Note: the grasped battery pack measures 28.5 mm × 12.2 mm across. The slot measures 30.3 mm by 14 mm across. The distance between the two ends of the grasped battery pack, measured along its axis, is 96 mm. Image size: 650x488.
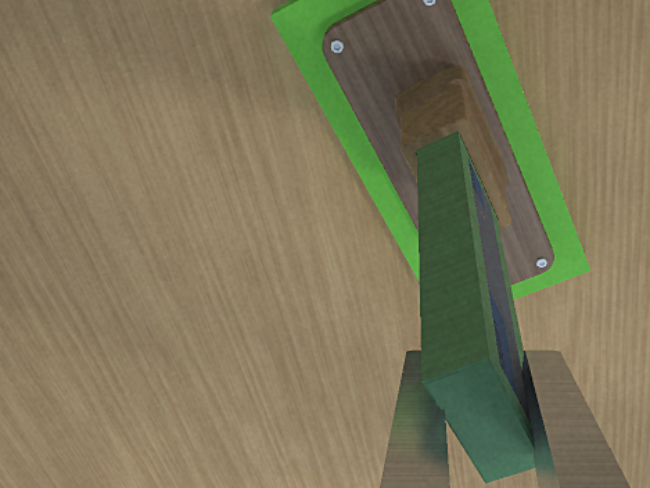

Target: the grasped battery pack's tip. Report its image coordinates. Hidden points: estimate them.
[458, 183]
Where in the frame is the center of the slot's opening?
[458, 187]
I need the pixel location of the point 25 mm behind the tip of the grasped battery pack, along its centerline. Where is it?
[463, 228]
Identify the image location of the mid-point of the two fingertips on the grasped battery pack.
[481, 360]
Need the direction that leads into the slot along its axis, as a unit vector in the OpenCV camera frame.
[0.00, -0.63, 0.78]
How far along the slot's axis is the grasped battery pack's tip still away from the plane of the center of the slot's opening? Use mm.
10.6 mm
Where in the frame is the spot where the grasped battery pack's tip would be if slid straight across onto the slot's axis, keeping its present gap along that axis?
[459, 203]
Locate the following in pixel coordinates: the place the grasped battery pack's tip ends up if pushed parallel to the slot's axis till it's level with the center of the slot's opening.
[456, 167]
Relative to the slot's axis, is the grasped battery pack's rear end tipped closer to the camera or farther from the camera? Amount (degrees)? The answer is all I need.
0 deg
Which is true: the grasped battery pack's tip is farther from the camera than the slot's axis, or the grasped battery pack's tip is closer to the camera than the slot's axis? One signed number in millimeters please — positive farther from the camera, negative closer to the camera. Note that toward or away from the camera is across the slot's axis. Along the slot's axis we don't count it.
-6.2
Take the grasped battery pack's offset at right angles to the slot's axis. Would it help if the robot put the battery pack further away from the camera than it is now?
Yes
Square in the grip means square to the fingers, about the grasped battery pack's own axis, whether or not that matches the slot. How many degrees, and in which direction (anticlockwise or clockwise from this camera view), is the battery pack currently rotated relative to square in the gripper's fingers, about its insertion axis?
26°, anticlockwise
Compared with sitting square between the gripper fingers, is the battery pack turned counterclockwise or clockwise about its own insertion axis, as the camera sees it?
Counterclockwise
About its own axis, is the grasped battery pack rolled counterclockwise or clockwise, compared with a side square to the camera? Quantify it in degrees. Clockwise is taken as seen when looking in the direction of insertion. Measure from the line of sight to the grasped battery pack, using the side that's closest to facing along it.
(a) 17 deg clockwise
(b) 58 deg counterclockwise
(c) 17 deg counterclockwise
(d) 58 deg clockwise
c
